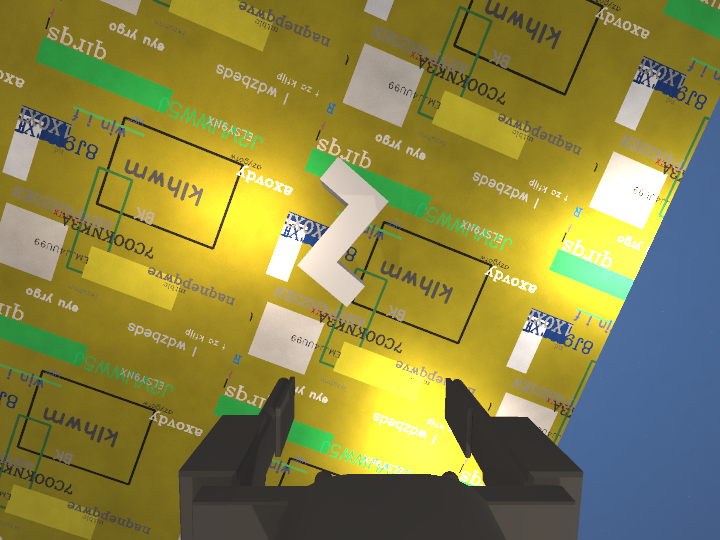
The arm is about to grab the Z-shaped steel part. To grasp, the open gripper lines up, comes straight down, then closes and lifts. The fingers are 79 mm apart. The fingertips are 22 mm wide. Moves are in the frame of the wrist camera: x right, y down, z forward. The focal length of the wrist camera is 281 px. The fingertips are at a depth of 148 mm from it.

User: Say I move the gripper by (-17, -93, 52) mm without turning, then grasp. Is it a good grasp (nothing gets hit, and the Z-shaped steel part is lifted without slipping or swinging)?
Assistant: Yes.

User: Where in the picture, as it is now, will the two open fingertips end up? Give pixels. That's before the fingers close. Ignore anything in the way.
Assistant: (287, 232) and (398, 235)
